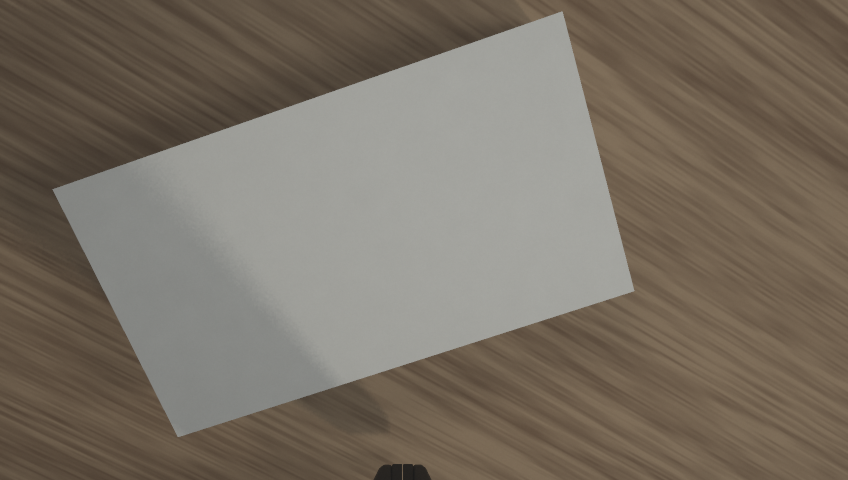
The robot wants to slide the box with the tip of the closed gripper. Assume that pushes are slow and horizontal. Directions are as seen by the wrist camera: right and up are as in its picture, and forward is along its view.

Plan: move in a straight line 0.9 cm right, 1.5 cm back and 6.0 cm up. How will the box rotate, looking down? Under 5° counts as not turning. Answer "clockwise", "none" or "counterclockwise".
counterclockwise

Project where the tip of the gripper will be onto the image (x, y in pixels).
[441, 217]
